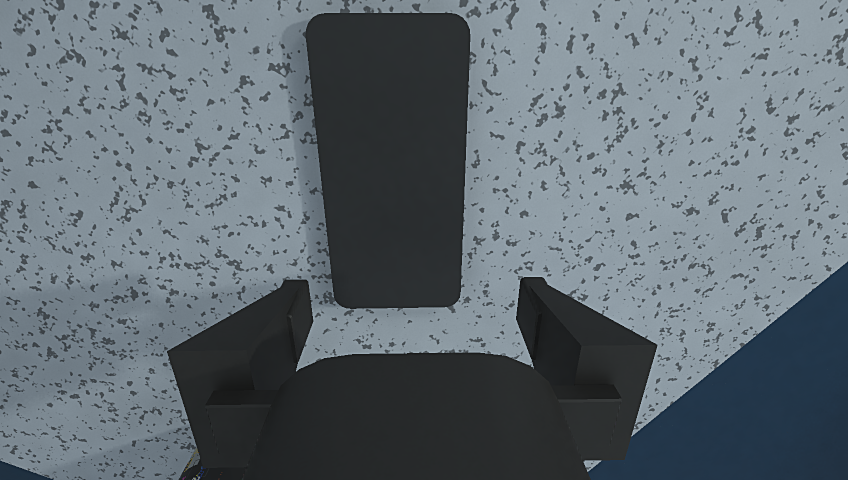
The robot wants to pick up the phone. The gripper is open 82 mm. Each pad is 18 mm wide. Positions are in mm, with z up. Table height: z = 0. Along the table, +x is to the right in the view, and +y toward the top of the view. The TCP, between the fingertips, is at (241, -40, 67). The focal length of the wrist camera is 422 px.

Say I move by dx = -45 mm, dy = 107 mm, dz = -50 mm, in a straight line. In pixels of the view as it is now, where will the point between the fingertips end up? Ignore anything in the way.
(299, 4)

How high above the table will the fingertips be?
17 mm

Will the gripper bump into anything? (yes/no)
no
